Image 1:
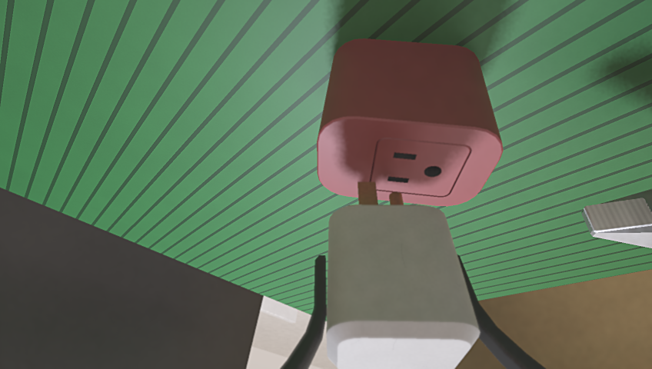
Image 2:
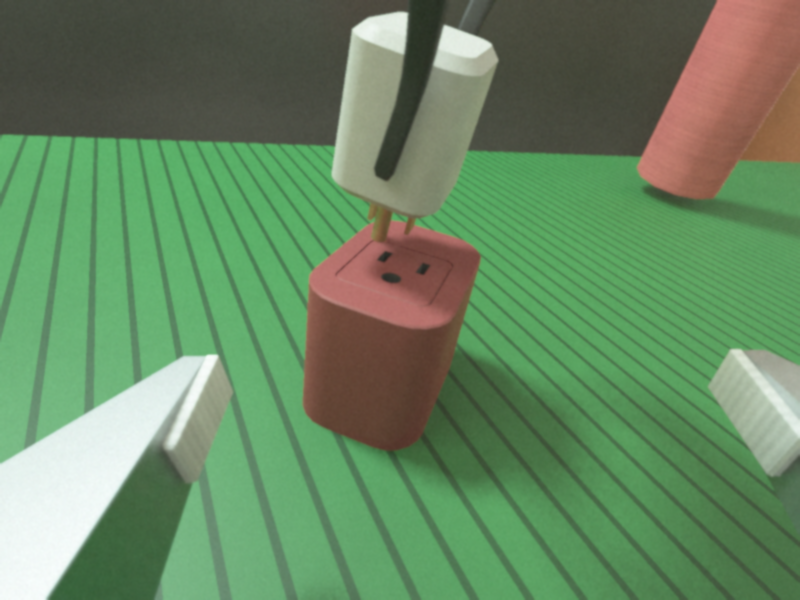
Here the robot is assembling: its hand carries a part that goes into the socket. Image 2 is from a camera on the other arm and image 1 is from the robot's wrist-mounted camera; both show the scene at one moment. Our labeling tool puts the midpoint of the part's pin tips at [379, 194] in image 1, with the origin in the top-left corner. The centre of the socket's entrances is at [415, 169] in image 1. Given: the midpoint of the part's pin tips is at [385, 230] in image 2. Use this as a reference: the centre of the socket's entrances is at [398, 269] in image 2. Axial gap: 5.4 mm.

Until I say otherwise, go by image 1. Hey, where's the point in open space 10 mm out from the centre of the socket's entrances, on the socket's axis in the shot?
[417, 192]

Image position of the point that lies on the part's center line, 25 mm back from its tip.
[386, 252]

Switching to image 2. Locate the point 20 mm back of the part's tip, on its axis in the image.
[399, 172]

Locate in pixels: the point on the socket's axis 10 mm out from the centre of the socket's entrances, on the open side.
[403, 239]

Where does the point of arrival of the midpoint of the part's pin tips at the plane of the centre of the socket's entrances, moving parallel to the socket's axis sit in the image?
[382, 245]

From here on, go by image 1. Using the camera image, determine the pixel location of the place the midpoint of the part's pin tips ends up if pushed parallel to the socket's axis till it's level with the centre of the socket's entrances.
[379, 183]

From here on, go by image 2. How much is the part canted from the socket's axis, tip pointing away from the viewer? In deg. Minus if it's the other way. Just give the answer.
+7

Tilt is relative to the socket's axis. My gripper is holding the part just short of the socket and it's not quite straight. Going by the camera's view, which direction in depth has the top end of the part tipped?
Toward the camera

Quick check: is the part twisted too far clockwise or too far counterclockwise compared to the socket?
counterclockwise

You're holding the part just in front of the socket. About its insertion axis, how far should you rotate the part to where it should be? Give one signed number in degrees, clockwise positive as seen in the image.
+2°

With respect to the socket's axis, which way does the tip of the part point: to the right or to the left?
Left

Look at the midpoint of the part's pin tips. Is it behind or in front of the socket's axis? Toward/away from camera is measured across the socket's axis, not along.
Behind

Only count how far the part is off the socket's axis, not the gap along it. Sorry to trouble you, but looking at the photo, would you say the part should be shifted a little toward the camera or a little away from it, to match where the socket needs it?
toward

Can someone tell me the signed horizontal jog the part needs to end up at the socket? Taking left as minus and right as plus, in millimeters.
+6 mm

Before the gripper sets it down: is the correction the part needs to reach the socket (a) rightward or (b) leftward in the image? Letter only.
a

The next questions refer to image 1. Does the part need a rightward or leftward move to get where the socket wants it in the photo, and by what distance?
Rightward, 13 mm

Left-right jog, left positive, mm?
-13 mm

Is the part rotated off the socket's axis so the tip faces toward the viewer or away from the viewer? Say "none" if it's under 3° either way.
Away
